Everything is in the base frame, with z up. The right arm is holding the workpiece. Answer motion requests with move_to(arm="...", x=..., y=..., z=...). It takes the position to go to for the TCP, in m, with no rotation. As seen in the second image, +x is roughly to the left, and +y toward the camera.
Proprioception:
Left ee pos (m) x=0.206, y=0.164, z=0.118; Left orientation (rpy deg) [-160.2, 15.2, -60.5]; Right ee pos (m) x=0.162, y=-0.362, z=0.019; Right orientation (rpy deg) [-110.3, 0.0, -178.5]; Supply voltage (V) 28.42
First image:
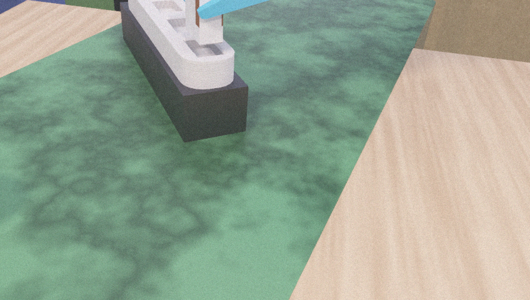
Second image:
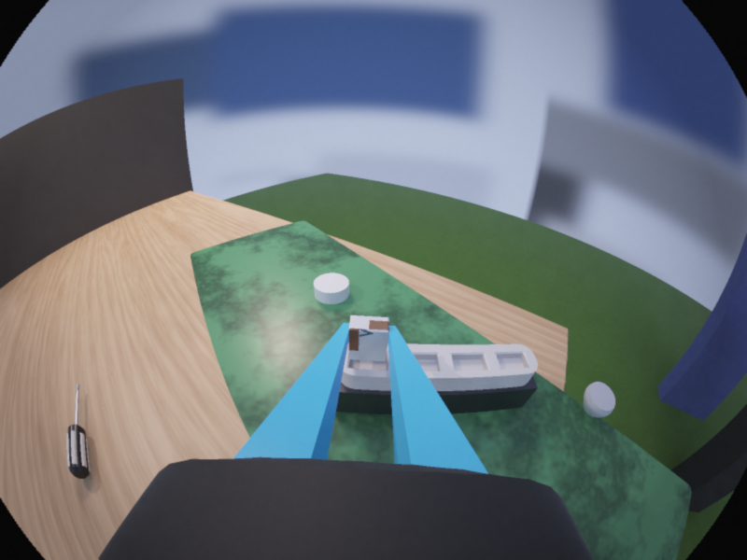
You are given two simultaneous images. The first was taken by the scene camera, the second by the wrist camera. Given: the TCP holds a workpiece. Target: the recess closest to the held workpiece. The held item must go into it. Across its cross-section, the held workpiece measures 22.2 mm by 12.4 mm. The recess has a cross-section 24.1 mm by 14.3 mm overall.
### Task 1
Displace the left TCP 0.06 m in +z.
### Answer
move_to(arm="left", x=0.206, y=0.164, z=0.178)

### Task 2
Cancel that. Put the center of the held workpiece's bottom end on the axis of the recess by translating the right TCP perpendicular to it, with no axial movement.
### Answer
move_to(arm="right", x=0.161, y=-0.362, z=0.019)

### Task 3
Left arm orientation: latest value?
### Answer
[-160.2, 15.2, -60.5]
